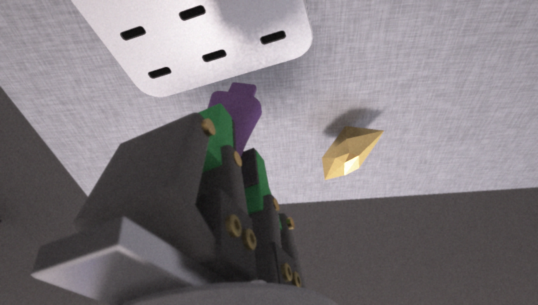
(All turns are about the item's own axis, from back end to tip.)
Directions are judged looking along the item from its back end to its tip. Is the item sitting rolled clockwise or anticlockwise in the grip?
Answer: clockwise
